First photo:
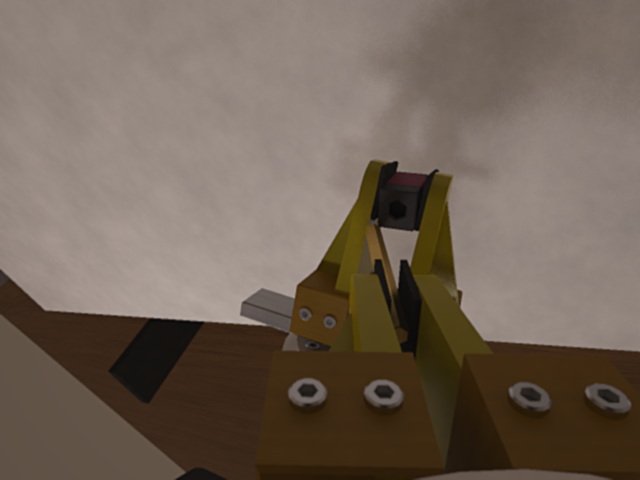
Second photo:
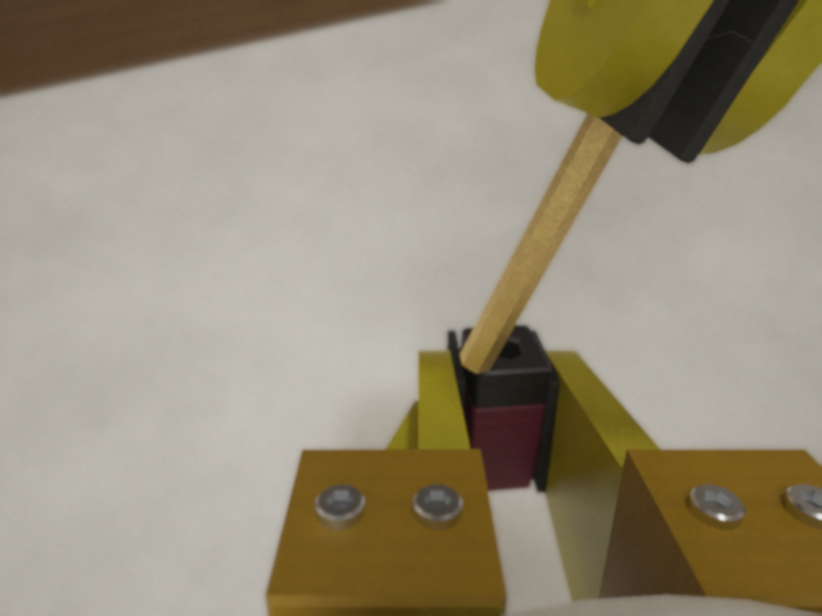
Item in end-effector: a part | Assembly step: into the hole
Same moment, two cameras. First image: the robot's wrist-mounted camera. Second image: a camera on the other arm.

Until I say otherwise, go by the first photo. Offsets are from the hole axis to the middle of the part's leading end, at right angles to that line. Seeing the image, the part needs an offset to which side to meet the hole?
The right

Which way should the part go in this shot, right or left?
It should go right.

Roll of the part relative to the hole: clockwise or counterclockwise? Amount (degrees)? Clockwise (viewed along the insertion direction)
clockwise, 3°

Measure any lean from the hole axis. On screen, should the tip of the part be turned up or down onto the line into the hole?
down

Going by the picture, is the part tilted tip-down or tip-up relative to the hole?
tip-up

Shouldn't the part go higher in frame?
Yes

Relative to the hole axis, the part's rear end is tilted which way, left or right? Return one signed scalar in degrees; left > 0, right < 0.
-19

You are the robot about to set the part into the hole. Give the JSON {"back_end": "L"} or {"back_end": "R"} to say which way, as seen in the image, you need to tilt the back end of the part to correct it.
{"back_end": "L"}

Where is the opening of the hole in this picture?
(396, 210)

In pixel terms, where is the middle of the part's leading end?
(372, 230)

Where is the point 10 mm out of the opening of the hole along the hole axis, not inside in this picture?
(389, 221)

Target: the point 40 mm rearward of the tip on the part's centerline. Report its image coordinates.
(391, 307)

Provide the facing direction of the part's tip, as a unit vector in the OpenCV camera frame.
[0.02, -0.40, 0.92]

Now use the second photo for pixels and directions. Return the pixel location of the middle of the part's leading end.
(473, 364)

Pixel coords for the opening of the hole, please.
(504, 346)

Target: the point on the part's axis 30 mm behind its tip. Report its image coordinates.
(587, 155)

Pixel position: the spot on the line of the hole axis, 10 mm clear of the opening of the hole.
(512, 285)

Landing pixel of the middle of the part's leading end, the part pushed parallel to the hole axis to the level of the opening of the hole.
(472, 375)

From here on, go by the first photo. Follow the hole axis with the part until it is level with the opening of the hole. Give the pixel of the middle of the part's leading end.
(374, 228)

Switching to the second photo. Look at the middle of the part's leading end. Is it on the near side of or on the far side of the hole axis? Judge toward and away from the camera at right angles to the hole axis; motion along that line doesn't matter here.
near side

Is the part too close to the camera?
Yes.

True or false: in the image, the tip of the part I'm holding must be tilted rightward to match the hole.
True

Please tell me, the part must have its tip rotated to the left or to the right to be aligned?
To the right.
